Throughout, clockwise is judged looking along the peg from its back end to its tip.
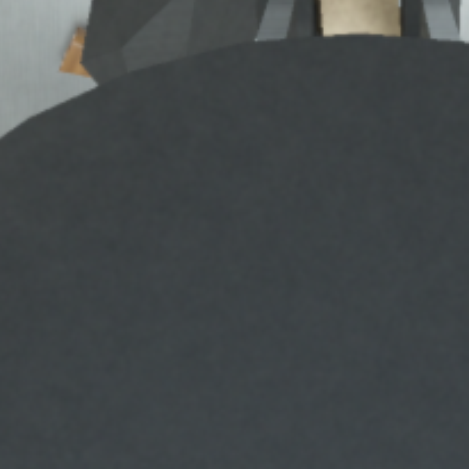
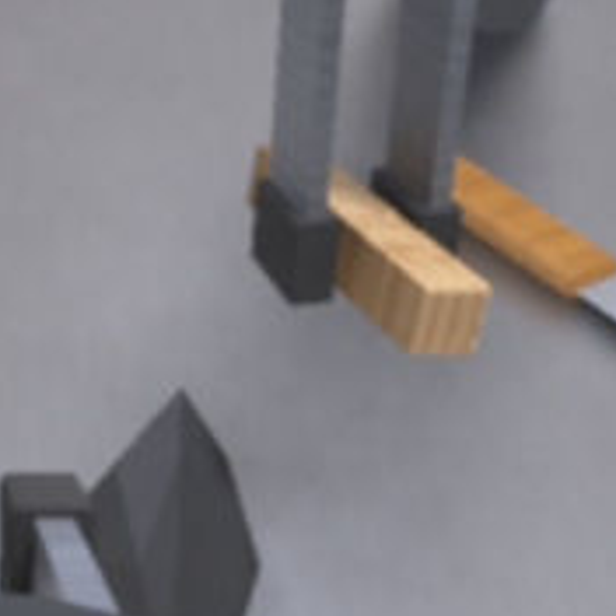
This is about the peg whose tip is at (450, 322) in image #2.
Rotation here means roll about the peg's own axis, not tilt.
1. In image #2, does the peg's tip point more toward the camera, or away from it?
Toward

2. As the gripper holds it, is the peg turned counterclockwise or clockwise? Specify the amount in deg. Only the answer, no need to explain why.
Counterclockwise, 7.6°
